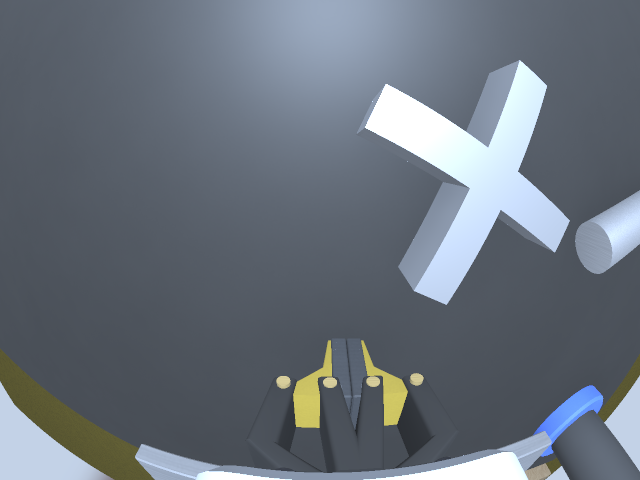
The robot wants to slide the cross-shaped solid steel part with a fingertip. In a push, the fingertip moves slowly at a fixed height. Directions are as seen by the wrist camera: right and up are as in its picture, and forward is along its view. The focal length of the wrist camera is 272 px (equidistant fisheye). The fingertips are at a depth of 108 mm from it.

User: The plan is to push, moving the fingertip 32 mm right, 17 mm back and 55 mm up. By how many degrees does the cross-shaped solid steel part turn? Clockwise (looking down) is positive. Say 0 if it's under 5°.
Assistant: 0

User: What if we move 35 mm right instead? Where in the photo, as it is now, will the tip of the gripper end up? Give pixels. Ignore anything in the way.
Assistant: (422, 352)
